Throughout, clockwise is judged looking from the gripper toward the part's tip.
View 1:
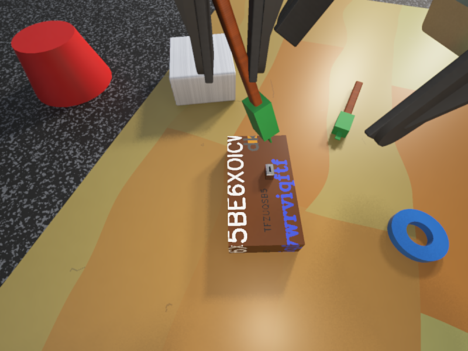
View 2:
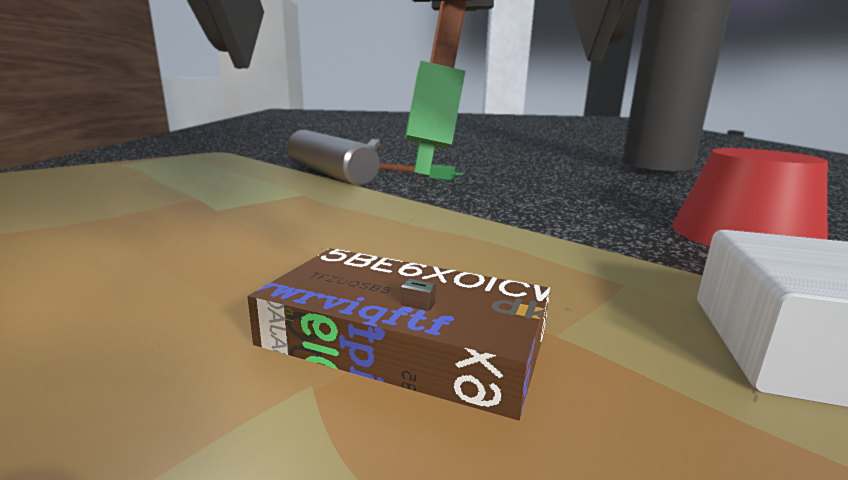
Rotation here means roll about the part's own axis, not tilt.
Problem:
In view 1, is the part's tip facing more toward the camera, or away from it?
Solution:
away
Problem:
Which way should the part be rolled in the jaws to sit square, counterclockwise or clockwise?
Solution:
clockwise
